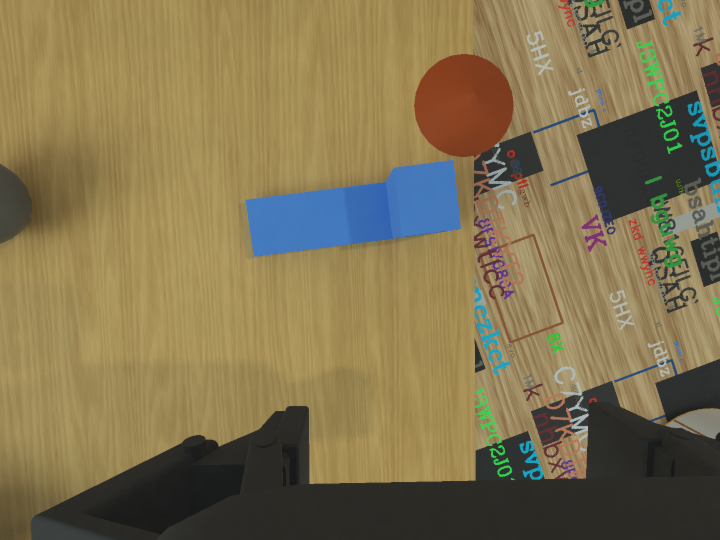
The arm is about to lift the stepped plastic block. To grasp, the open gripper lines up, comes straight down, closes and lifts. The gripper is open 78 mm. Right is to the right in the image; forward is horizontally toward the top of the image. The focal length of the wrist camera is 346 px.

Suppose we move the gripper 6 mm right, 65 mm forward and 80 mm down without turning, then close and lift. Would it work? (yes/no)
yes

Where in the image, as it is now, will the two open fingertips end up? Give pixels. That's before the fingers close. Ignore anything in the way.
[340, 226] and [495, 227]

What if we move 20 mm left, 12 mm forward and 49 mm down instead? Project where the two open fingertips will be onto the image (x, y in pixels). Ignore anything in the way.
[273, 352] and [461, 350]

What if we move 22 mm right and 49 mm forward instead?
[388, 268] and [671, 268]

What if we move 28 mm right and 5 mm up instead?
[414, 456] and [701, 451]
